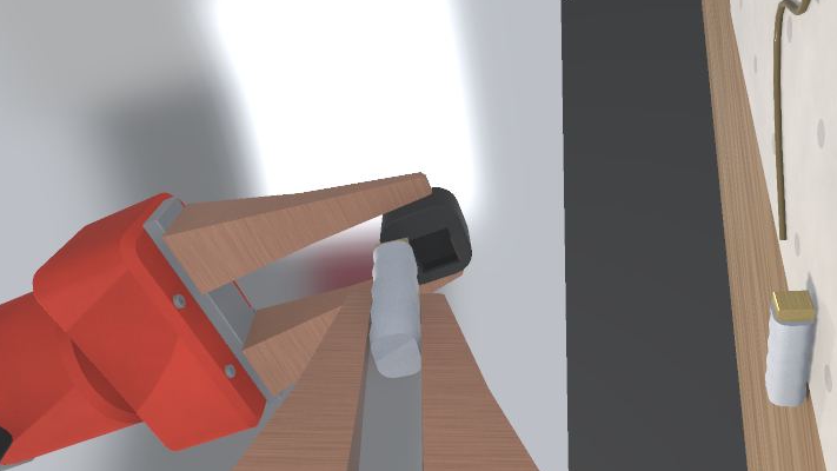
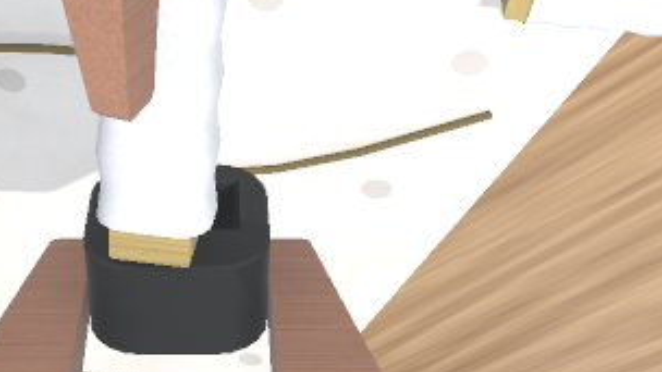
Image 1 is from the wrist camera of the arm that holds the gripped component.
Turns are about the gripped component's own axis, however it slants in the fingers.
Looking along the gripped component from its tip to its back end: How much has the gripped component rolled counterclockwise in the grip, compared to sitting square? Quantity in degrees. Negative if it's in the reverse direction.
-13
